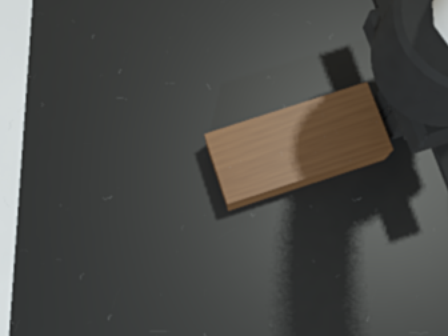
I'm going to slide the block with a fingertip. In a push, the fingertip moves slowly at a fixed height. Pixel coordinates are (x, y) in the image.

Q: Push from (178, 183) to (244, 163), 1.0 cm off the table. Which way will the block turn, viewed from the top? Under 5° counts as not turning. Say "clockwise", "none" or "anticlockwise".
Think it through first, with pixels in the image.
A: In the image, it goes mostly right.
The center of mass is at (296, 147).
The push's line passes through the center of mass.
Pushing right, through the center of mass, slides it with almost no turn.
Answer: none
